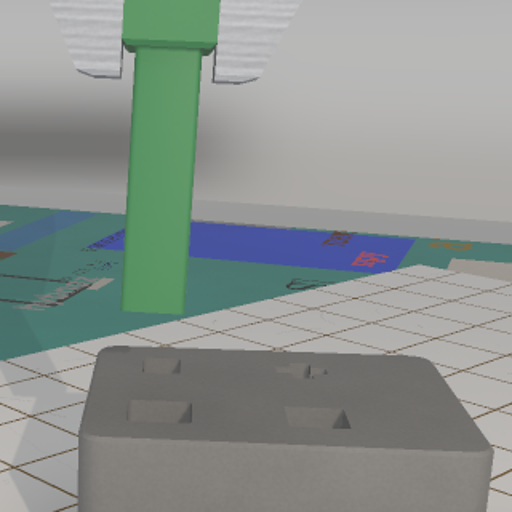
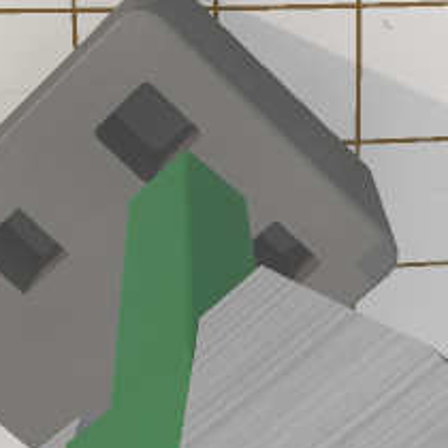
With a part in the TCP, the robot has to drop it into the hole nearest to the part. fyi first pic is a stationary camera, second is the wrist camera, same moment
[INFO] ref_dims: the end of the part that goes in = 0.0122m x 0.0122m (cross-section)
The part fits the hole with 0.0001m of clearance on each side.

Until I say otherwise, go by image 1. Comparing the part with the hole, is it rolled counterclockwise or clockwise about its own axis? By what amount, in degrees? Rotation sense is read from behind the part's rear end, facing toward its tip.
counterclockwise, 1°
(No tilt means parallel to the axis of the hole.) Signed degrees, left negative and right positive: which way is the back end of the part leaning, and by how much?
+2°
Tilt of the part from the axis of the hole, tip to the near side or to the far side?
near side
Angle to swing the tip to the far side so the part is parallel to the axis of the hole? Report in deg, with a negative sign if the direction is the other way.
7
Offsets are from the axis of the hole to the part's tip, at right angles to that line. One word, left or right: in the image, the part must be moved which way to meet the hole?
right
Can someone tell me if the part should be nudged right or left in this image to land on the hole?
It should be nudged right.
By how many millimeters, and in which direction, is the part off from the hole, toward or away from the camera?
8 mm away from the camera
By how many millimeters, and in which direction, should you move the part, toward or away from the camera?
8 mm toward the camera
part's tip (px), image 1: (152, 308)
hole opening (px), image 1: (159, 411)
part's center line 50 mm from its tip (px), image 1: (169, 42)
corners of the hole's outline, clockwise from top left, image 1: (128, 399), (191, 402), (192, 423), (125, 421)
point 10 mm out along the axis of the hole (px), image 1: (161, 361)
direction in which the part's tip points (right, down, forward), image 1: [-0.05, 0.98, 0.19]
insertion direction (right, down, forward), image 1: [-0.01, 0.95, 0.30]
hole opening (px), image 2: (147, 133)
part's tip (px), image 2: (187, 203)
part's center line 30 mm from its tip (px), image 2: (190, 328)
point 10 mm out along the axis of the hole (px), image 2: (140, 154)
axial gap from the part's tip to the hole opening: 18 mm
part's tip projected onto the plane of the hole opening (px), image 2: (194, 160)
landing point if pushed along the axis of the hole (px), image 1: (149, 397)
